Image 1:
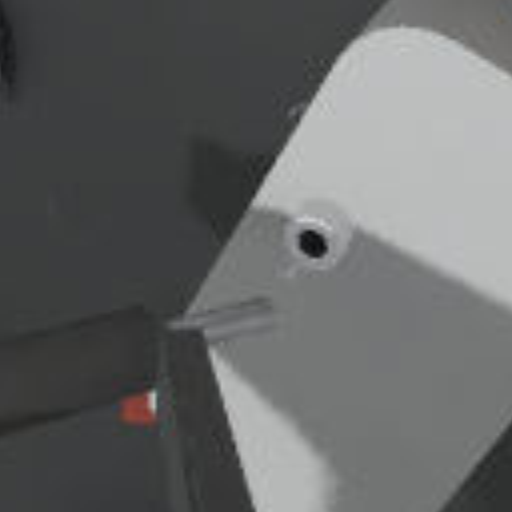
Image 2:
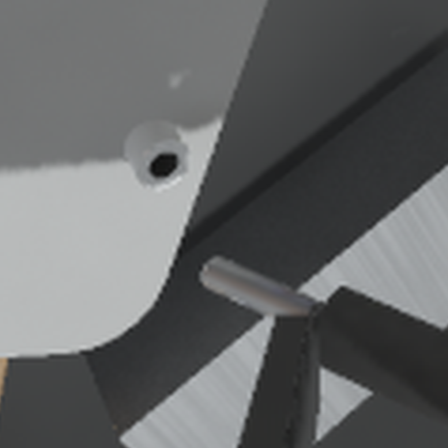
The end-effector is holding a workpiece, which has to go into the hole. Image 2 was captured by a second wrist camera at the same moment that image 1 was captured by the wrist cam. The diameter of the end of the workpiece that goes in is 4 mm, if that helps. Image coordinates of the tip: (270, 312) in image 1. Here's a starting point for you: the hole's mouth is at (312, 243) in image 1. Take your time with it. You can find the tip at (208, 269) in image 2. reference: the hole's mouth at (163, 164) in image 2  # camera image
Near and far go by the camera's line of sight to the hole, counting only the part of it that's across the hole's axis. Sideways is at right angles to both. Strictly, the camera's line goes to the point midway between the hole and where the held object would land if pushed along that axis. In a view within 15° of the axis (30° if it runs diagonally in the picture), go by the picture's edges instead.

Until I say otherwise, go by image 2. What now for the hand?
Tilt the workpiece's rear end 28 degrees left and 16 degrees toward the camera, pivoting on its tip. Shift the workpiece 2 mm right and 2 mm toward the camera. Then slide it straight in.
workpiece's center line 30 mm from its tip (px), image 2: (417, 364)
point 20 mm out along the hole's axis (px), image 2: (215, 248)
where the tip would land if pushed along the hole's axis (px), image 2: (156, 181)
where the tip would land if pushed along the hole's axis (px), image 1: (322, 232)
